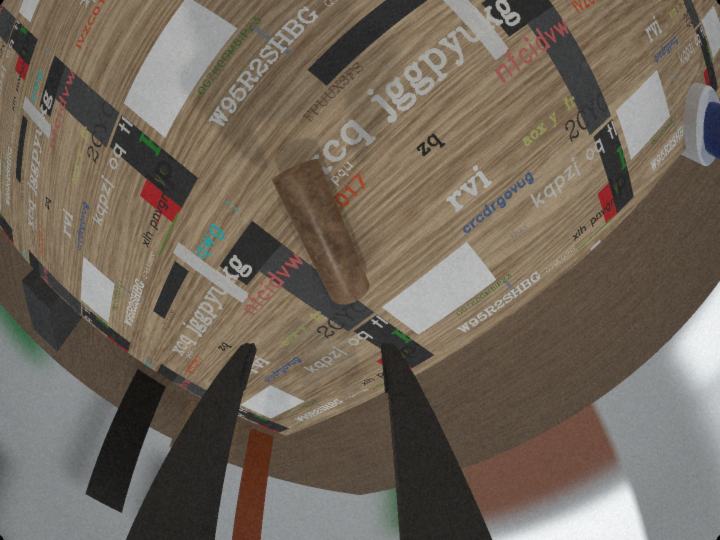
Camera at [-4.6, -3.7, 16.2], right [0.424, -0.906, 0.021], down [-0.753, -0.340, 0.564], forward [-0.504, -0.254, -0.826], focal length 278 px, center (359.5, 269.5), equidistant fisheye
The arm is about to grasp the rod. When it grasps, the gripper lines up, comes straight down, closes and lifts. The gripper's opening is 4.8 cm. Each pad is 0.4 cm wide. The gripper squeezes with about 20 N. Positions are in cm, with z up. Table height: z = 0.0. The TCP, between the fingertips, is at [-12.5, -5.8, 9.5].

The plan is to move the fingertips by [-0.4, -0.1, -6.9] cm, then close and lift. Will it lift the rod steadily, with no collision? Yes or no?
No
